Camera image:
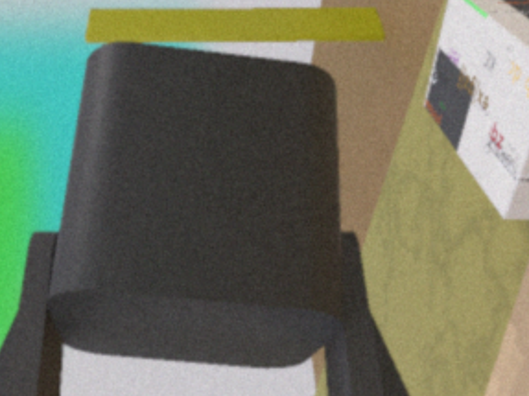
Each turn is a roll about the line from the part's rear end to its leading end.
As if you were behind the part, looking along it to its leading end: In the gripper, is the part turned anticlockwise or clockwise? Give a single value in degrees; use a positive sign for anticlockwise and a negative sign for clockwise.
-6
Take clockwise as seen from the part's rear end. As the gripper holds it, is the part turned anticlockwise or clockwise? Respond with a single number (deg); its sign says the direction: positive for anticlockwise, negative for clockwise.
-6
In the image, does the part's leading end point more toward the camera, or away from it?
Away
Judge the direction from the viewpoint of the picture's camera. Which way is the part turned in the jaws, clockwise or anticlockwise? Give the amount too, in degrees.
Clockwise, 6 degrees
